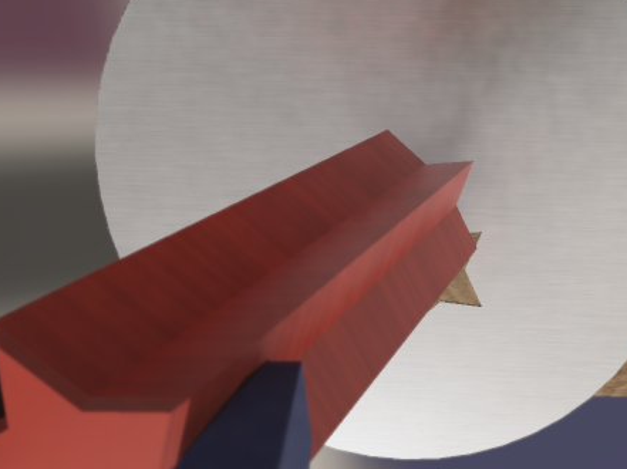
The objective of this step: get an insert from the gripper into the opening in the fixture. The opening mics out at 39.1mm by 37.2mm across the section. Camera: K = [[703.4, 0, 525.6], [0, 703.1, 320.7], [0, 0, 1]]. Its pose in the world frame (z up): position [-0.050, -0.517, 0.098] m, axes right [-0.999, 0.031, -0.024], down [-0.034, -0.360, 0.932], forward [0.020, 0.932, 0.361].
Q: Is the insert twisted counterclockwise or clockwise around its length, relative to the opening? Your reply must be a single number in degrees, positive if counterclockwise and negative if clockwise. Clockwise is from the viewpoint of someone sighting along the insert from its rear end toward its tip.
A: 1
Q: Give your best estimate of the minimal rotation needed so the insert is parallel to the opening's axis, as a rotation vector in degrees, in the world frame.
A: [4, 0, -9]
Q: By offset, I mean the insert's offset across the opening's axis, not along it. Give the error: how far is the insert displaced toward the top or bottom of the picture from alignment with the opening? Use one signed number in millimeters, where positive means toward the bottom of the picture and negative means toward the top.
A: -25 mm
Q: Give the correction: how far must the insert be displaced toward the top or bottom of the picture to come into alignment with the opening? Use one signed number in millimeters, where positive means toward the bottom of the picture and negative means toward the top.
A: +25 mm
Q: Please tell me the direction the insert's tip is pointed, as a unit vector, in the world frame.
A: [-0.16, 0.98, -0.08]
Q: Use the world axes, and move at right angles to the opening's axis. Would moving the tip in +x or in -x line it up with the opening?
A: +x
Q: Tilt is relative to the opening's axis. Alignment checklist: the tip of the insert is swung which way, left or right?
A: right
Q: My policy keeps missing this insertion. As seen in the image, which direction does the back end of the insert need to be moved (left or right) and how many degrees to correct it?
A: Right, 9 degrees
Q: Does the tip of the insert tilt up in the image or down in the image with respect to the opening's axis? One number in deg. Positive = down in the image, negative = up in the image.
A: -4
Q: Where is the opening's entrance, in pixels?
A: (428, 268)
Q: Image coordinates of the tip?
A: (417, 201)
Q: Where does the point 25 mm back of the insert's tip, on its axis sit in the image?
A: (382, 230)
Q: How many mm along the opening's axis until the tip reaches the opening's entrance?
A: 20 mm
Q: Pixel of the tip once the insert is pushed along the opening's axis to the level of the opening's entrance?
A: (429, 188)
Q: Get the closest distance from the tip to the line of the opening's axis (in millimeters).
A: 25
